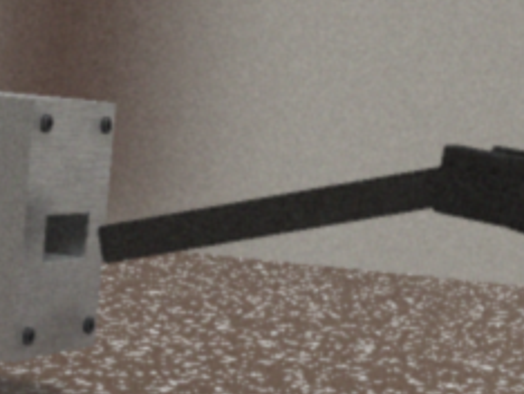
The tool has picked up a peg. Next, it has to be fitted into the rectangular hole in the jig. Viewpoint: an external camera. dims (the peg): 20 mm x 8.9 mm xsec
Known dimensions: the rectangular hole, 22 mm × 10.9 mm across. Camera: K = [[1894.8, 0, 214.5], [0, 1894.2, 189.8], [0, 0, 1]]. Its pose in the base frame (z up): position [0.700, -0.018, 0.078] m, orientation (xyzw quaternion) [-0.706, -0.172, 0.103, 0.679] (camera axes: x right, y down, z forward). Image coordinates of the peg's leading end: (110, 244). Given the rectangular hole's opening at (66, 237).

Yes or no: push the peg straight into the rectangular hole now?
No. Swing the peg's tail end 16° toward the bottom of the picture and 9° toward the viewer, pivoting on its tip. Then push it straight in.
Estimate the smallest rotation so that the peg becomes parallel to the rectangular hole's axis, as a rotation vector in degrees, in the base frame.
[0, 16, -10]
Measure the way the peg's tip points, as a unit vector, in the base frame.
[-0.95, -0.17, -0.27]
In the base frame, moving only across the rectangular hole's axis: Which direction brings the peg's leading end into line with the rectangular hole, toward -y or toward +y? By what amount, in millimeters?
0.6 mm +y
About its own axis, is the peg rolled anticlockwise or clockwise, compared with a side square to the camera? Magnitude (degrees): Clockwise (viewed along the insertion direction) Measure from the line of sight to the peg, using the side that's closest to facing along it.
0°
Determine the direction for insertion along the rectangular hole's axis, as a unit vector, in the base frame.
[-1.00, 0.00, 0.00]
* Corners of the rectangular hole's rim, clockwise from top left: (46, 216), (89, 213), (85, 258), (43, 262)
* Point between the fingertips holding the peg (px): (468, 177)
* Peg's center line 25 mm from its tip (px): (213, 226)
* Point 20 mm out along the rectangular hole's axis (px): (143, 247)
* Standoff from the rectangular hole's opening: 11.8 mm
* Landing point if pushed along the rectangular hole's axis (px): (65, 238)
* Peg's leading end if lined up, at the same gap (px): (111, 243)
